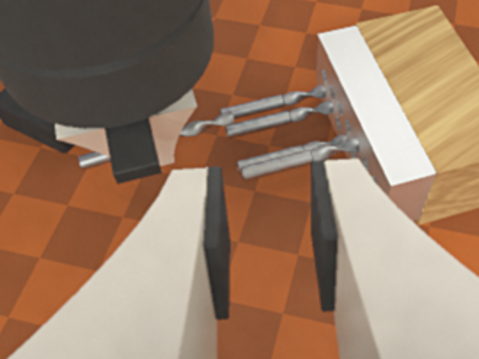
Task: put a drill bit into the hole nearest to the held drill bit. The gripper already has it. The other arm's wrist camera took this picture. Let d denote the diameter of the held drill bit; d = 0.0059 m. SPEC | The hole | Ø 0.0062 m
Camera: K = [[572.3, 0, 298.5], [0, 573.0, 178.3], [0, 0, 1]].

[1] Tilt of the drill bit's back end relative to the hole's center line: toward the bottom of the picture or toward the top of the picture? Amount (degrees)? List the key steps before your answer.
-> Leading end at [232, 117]
50 mm back along its center line: [113, 153]
If it were straight, that would be at [111, 146]
The difference has a component of 7.3 px toward the bottom of the picture
At about 2.52 px/mm, that's 7.3 / 2.52 = 2.9 mm
Its back end leans asin(2.9 / 50) = 3° that way, so its leading end points toward the top of the picture
Answer: Down, 3°
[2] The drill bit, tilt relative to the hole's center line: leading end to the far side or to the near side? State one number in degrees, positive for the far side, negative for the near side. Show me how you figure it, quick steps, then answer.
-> If it were straight, the drill bit would be seen about 85° from end-on
It's seen about 83° from end-on
Its back end leans 85 - 83 = 2° to the near side, so its leading end points to the far side
Answer: 2
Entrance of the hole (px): [332, 91]
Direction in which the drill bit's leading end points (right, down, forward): [0.93, -0.31, 0.21]
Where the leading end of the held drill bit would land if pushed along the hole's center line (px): [331, 93]
